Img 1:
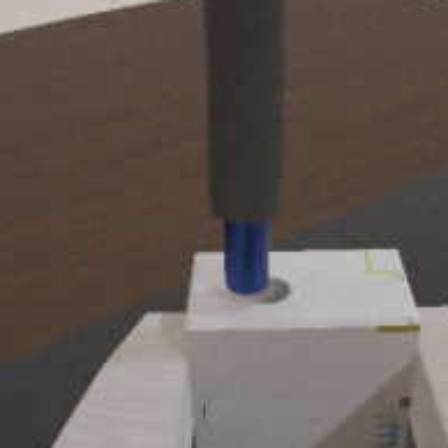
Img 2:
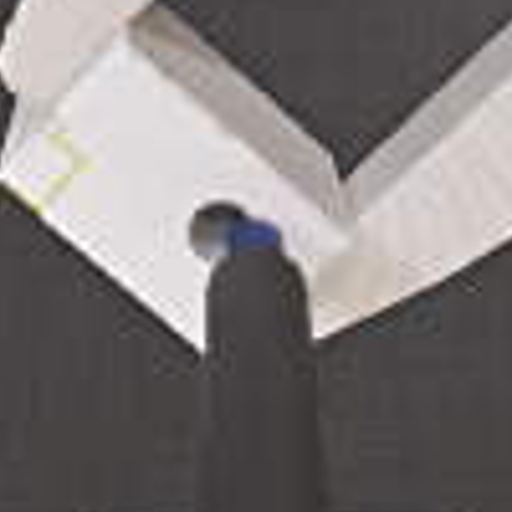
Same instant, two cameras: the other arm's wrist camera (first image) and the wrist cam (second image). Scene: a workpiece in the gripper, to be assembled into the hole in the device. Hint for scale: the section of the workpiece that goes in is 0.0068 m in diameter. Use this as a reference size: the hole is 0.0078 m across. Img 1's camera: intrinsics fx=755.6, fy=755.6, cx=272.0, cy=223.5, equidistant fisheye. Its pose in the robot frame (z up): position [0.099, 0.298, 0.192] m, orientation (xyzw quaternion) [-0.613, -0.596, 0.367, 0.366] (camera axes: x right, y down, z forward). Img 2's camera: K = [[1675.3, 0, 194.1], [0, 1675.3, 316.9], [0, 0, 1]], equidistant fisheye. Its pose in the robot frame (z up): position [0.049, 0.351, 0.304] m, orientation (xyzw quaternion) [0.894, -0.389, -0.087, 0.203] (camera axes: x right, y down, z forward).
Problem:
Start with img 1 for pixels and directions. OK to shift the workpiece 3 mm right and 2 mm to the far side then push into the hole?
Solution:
Yes. It's already straight, so go ahead.
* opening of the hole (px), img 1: (266, 289)
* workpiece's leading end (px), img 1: (247, 284)
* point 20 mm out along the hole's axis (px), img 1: (264, 175)
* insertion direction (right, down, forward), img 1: [0.01, 0.88, 0.48]
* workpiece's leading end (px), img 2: (255, 244)
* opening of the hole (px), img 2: (221, 233)
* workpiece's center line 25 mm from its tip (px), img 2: (258, 342)
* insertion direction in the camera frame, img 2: [-0.01, -0.42, 0.91]
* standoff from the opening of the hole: 3 mm
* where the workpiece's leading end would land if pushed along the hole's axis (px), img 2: (254, 235)
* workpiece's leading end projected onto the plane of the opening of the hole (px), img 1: (247, 298)
